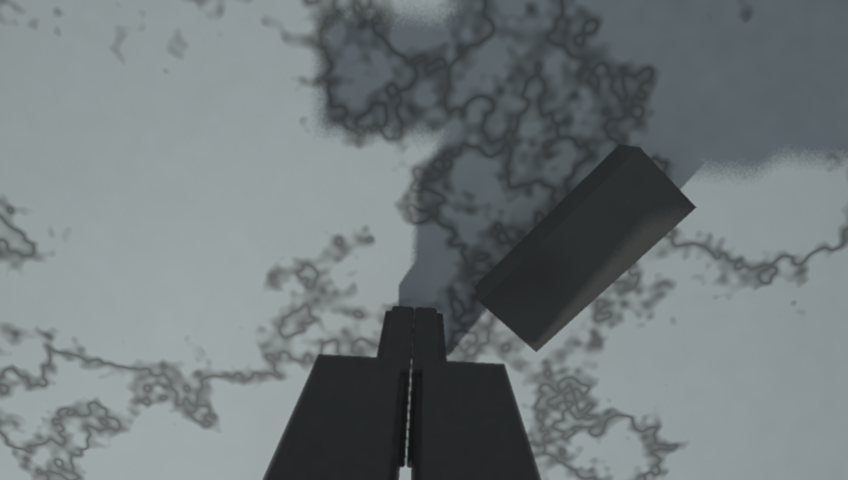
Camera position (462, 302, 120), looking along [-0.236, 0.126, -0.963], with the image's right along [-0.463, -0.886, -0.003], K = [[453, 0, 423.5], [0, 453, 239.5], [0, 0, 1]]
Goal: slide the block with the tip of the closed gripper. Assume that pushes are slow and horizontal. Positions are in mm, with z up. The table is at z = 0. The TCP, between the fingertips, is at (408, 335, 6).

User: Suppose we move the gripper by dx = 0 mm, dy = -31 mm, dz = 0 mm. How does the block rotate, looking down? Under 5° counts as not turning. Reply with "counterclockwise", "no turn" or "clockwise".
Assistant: no turn
